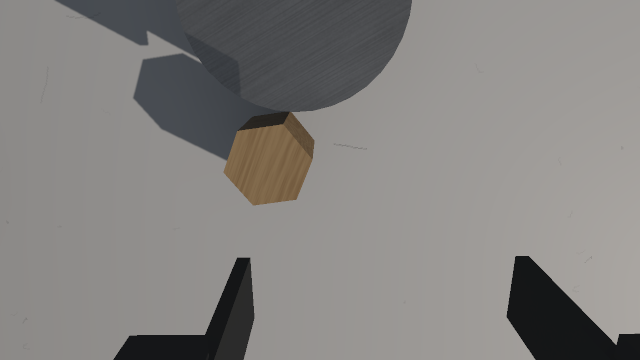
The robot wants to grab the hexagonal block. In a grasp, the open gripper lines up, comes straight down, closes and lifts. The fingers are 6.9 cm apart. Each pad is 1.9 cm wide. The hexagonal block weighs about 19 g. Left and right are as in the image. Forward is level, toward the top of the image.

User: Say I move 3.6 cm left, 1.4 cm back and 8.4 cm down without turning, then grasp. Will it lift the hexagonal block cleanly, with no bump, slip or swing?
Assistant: No

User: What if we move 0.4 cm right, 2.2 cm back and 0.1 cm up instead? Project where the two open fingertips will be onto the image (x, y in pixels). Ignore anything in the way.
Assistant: (269, 357) and (513, 356)

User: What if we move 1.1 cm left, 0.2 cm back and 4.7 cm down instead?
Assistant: (245, 223) and (427, 221)

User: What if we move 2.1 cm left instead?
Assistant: (174, 286) and (429, 285)

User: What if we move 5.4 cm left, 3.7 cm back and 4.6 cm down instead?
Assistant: (144, 301) and (314, 301)

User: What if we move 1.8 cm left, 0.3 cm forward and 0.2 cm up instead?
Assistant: (184, 279) and (446, 278)

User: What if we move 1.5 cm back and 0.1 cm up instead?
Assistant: (255, 333) and (503, 333)
